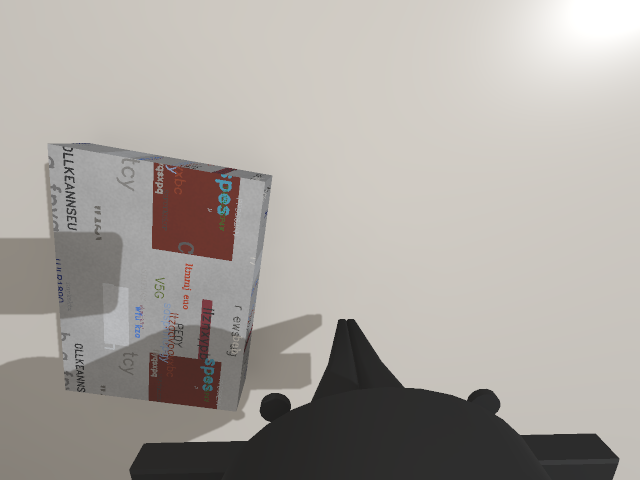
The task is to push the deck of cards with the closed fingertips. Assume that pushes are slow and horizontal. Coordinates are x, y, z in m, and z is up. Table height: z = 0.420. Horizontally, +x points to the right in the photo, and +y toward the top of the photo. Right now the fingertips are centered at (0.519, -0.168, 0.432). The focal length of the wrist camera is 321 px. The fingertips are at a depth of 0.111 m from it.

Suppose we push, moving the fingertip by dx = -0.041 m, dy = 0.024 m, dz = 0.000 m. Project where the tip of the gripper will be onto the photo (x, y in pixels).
(221, 260)

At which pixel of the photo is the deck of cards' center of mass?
(166, 285)

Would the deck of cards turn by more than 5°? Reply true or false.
true
